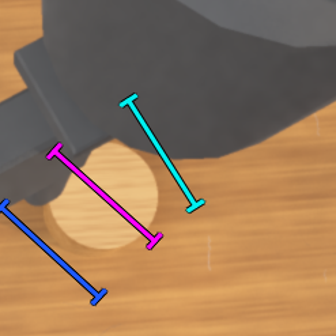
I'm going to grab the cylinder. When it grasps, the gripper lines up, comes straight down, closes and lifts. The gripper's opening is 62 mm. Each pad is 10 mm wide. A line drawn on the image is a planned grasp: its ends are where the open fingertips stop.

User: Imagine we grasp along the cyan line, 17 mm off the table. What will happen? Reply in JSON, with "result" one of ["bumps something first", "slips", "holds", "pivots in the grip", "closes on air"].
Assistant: {"result": "closes on air"}
